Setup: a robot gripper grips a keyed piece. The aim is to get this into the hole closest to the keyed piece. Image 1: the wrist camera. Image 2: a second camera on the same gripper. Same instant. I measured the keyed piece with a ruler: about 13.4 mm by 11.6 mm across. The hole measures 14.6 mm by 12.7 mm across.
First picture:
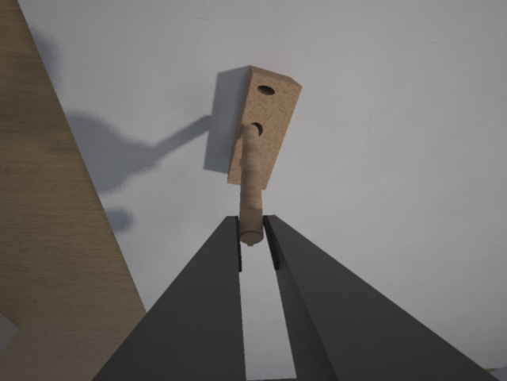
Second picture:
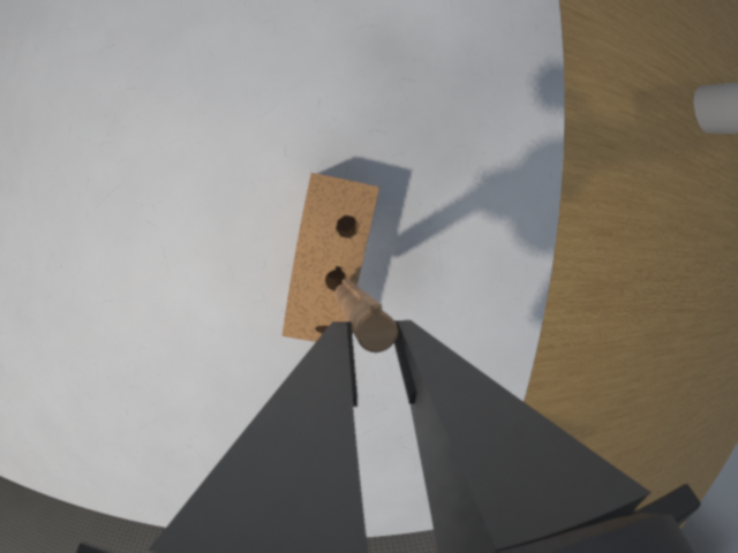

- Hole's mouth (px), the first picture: (255, 130)
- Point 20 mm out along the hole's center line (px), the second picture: (337, 291)

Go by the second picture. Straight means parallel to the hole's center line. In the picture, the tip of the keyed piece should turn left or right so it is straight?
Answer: right

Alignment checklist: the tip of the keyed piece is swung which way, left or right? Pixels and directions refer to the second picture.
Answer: left

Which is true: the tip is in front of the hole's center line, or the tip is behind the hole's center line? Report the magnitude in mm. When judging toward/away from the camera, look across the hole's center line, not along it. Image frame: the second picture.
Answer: Behind, 4.5 mm
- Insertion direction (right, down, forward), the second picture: [-0.14, -0.27, 0.95]
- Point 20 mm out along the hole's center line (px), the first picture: (256, 139)
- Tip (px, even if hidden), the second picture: (345, 294)
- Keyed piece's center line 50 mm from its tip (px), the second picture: (358, 309)
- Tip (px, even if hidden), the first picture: (250, 131)

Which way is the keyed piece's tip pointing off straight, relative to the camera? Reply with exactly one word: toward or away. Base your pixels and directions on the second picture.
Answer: away
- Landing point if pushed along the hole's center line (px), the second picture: (344, 286)
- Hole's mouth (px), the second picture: (336, 280)
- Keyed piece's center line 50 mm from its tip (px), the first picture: (250, 177)
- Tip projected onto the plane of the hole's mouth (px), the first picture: (249, 125)

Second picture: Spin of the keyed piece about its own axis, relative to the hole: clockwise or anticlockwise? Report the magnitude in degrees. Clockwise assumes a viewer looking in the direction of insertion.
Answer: Anticlockwise, 12°

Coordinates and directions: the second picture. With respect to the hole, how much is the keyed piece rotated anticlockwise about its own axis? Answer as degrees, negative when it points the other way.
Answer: 12
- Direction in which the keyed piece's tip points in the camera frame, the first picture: [-0.01, -0.72, 0.69]

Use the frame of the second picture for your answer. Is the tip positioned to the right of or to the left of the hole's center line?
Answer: Right

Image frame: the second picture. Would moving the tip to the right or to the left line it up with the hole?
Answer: Left
